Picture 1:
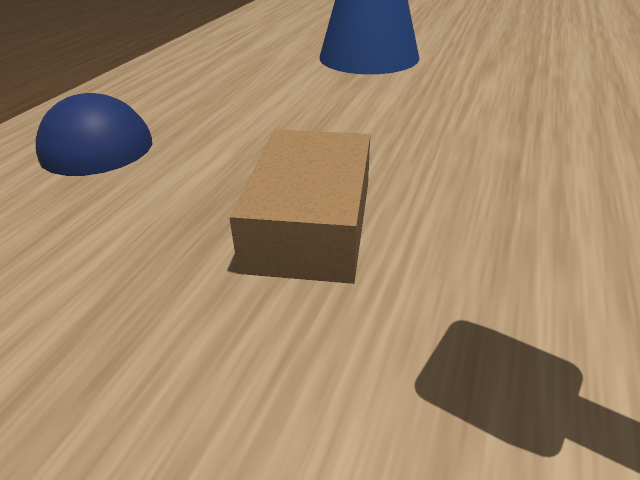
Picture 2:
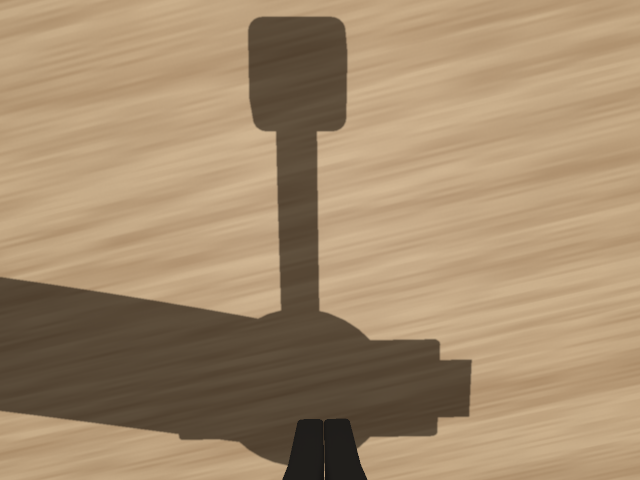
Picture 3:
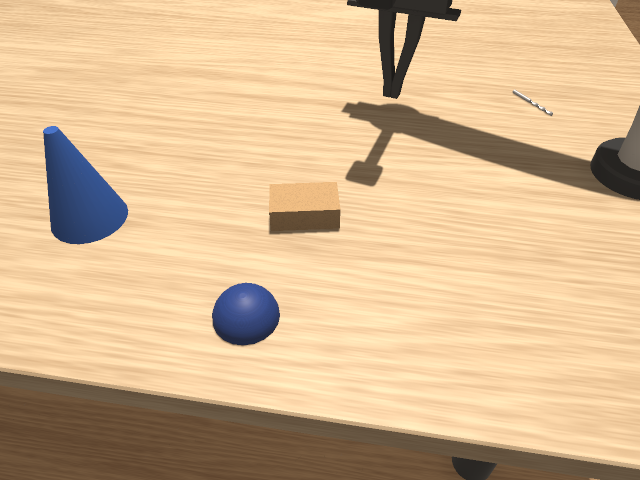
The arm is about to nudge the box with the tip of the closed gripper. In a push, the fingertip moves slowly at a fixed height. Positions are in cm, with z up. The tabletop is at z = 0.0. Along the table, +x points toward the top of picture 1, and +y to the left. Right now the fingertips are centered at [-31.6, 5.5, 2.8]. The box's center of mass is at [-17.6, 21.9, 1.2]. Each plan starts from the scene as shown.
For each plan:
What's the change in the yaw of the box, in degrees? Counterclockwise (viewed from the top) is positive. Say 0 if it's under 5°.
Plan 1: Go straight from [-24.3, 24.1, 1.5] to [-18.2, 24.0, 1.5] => -31
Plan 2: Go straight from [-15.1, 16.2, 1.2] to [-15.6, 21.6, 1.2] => 35
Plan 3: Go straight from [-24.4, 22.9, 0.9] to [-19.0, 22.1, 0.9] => 0
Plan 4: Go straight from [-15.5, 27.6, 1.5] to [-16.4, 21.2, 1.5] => -39
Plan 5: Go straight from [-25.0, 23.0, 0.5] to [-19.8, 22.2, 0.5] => 0
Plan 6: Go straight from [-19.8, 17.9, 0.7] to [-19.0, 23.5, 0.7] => -53
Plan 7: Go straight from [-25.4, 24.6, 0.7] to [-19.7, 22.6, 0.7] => 0
